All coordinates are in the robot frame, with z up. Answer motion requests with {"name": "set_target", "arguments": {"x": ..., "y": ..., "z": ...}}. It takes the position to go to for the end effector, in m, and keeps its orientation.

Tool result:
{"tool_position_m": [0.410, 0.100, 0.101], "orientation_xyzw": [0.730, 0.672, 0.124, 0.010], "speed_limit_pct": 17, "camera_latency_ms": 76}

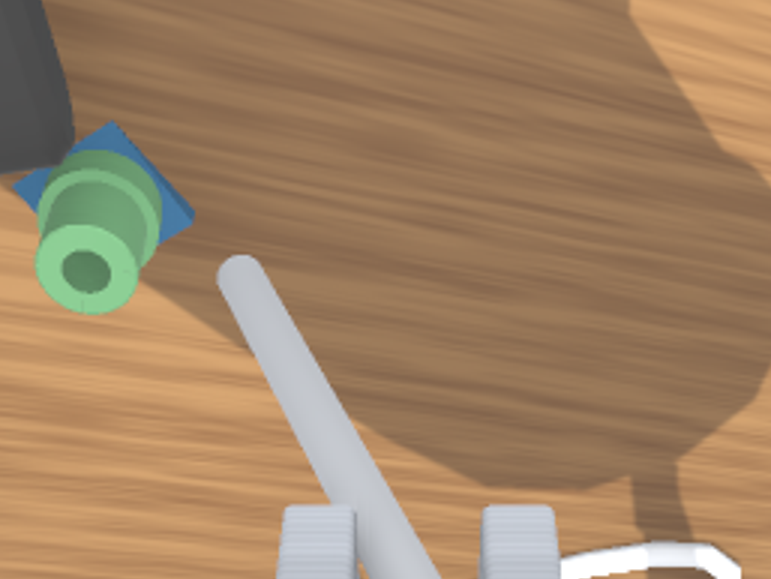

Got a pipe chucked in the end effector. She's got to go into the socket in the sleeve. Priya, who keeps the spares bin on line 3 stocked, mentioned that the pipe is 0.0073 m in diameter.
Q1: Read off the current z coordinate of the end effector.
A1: 0.101 m
